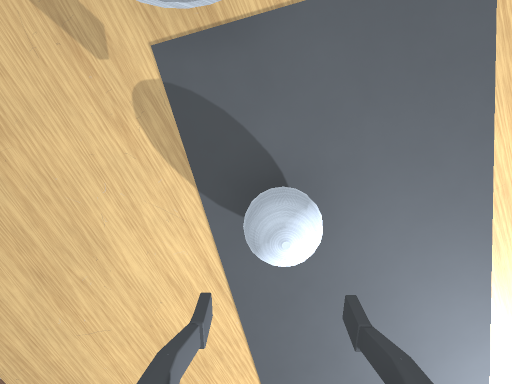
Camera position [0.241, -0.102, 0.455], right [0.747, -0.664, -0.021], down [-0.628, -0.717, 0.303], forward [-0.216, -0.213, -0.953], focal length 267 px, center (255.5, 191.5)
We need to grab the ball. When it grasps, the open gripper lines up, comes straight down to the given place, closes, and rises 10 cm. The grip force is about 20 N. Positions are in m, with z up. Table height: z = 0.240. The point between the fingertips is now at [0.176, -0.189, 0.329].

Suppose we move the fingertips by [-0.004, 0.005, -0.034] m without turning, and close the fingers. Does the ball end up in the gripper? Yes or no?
No

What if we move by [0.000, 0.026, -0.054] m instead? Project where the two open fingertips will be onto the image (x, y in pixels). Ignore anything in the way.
[200, 231] and [301, 233]

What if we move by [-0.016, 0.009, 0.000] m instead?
[181, 309] and [310, 311]
